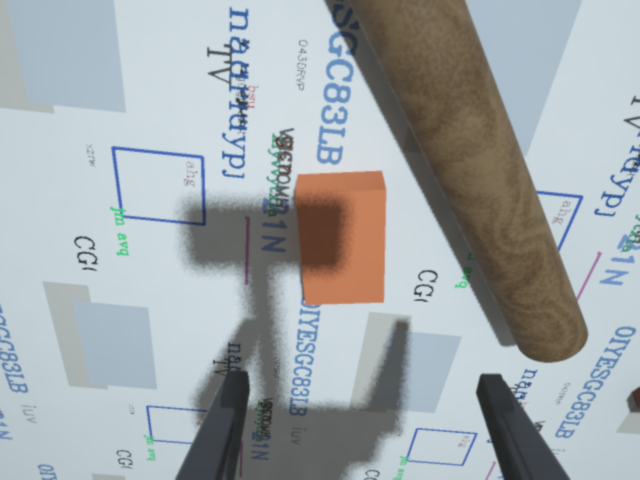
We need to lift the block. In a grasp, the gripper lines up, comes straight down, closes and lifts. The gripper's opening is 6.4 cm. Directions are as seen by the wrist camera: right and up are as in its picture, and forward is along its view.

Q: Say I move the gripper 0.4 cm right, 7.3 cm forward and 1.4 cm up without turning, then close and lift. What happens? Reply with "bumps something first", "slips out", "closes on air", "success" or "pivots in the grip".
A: slips out

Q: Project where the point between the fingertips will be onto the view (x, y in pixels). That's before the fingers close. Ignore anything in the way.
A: (357, 299)

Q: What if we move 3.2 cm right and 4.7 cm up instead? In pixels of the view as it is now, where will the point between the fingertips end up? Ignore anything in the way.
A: (477, 216)

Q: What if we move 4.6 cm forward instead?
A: (353, 345)
